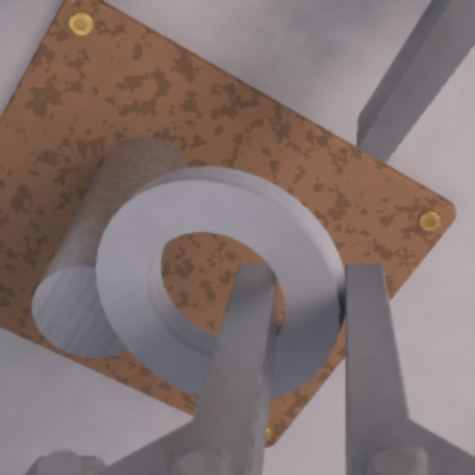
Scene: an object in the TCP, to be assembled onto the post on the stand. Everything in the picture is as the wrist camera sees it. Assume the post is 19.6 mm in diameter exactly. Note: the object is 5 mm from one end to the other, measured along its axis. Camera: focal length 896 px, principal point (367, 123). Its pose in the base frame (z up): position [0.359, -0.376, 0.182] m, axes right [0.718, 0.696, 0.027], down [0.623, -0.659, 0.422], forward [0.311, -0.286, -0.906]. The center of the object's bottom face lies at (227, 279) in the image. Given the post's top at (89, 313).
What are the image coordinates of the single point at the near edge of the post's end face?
(101, 268)

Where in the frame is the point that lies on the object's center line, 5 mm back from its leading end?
(215, 295)

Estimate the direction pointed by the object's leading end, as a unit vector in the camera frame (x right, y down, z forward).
[0.21, -0.36, 0.91]

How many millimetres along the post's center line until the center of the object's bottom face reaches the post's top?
7.8 mm

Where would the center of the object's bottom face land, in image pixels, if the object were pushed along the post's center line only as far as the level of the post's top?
(232, 252)

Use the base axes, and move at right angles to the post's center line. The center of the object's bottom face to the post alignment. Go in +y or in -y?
-y

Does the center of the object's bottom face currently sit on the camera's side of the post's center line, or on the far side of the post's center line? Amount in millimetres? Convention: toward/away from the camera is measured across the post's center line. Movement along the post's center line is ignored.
19.9 mm to the camera's side

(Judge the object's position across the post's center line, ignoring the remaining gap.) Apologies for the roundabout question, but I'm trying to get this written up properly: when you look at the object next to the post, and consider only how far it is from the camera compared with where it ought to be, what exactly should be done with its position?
Move it farther from the camera

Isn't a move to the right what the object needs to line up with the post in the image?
No

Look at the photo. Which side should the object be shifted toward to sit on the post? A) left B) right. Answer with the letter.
A

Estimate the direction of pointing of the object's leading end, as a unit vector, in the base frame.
[0.21, 0.12, -0.97]

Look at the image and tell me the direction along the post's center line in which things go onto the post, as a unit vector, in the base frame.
[0.00, 0.00, -1.00]

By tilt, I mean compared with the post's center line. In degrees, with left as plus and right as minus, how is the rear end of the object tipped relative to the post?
+14°

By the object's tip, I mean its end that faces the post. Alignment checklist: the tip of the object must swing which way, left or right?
left
